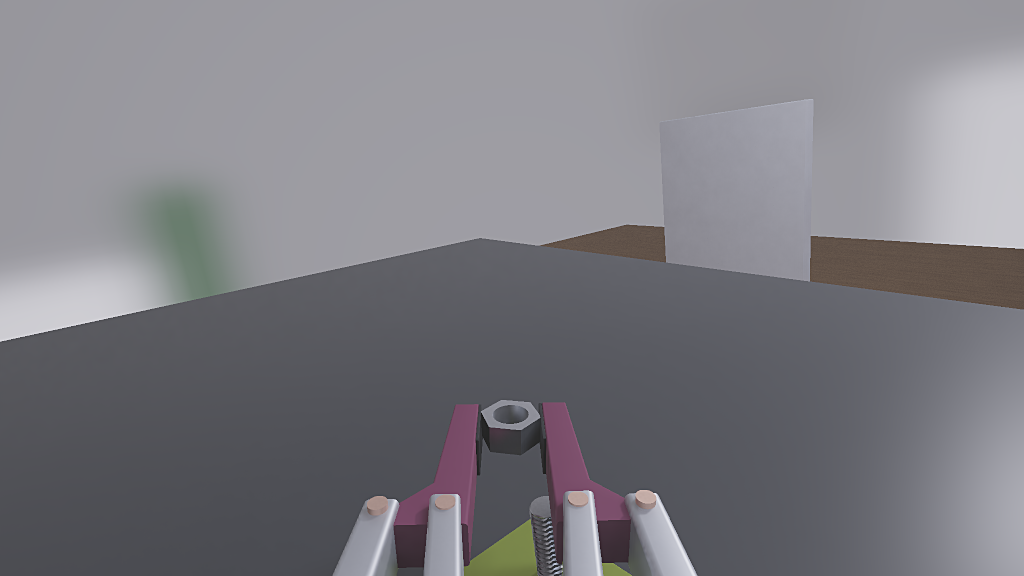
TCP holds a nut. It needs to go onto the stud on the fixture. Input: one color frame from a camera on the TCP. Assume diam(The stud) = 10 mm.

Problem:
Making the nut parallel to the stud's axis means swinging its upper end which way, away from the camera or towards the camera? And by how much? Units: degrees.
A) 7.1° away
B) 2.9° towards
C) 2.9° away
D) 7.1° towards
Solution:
C
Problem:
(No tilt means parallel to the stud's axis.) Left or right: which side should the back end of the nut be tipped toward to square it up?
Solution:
Left
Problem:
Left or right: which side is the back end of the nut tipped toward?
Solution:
Right
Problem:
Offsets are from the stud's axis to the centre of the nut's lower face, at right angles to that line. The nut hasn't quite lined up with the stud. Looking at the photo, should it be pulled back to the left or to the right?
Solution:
It should be pulled back to the right.
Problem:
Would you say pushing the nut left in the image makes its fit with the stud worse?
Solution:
Yes
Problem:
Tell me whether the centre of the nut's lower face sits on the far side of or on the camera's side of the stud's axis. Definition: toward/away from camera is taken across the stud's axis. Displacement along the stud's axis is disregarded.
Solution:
far side
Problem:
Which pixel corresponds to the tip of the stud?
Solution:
[545, 505]
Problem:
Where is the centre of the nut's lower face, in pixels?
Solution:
[511, 438]
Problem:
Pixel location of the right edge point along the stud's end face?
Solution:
[561, 503]
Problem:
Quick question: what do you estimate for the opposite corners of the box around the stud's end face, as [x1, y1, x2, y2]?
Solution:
[529, 495, 561, 516]
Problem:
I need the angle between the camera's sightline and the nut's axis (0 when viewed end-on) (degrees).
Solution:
56.9°
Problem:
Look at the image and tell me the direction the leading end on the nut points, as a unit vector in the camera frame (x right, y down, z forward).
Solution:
[0.02, 0.96, 0.29]
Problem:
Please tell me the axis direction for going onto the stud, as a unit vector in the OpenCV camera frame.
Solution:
[0.12, 0.96, 0.25]
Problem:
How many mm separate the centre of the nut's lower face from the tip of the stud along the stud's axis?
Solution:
16.7 mm
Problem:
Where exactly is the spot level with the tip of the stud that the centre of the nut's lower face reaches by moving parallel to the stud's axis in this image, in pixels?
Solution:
[517, 486]
